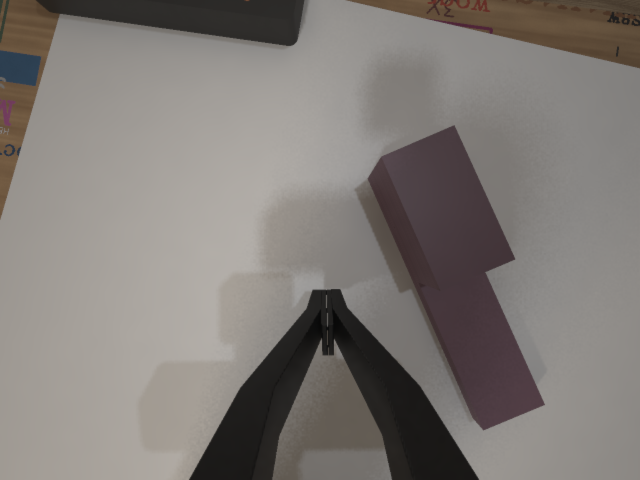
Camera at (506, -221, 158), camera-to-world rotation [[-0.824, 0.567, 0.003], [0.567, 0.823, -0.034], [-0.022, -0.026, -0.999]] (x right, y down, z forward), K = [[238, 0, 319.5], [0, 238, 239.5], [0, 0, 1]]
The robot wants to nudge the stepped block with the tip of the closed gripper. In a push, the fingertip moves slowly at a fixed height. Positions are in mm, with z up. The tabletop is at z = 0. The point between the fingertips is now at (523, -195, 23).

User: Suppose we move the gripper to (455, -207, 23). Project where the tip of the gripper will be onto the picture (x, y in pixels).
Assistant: (414, 215)

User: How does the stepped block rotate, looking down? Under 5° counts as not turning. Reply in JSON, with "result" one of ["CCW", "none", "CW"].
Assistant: {"result": "CW"}

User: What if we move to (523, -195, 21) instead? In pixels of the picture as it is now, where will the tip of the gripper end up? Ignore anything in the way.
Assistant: (326, 301)
